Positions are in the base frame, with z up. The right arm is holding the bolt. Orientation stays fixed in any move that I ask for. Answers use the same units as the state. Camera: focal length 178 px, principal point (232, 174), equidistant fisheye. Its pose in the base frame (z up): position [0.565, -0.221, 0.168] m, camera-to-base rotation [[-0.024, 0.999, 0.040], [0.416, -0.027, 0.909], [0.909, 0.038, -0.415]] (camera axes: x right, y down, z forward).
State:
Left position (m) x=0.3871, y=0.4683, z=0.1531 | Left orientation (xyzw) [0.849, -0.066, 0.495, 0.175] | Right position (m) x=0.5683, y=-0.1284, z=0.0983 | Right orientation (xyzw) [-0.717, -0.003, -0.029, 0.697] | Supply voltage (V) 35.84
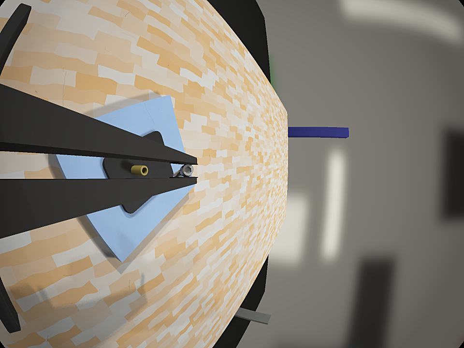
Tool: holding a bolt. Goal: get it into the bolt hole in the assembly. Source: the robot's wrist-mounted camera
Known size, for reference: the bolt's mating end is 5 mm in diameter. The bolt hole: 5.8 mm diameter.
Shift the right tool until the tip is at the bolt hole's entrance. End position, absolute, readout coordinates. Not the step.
x=0.5662, y=-0.1253, z=0.0550
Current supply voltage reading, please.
35.84 V
